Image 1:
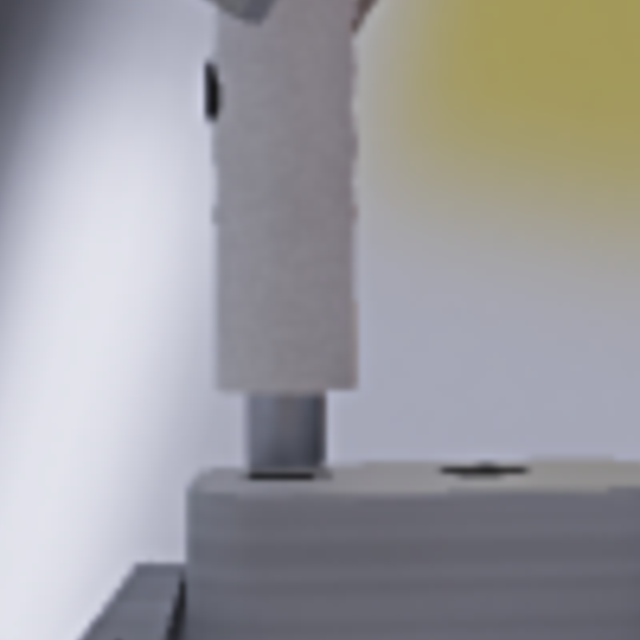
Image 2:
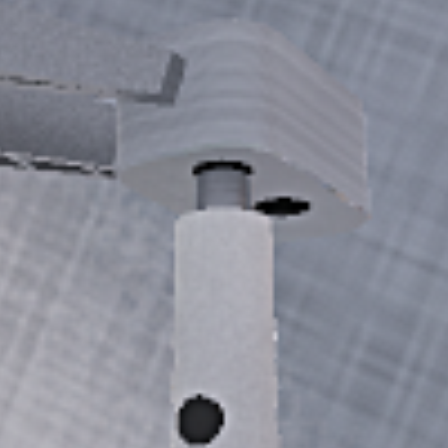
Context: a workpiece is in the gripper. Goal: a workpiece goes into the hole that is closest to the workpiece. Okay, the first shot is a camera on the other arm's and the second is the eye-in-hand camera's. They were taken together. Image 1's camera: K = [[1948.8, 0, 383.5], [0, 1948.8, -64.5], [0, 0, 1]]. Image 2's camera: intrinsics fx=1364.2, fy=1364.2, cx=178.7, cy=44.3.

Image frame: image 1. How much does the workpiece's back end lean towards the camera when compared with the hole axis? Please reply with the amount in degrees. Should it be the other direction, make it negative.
0.0

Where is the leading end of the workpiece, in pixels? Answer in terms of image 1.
[286, 463]

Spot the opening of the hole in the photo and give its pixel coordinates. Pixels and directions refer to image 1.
[286, 474]

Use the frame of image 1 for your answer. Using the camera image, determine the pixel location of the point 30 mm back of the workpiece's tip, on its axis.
[284, 78]

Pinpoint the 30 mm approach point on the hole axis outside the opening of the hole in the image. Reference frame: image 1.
[284, 88]

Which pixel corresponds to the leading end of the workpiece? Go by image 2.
[222, 177]

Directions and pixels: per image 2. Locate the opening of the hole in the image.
[222, 171]

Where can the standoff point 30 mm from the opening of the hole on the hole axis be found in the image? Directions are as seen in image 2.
[225, 430]

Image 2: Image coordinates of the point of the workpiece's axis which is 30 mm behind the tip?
[225, 438]

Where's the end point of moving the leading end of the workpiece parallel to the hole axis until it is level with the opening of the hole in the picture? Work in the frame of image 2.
[222, 171]

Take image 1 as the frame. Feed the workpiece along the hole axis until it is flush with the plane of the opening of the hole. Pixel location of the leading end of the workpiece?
[286, 474]
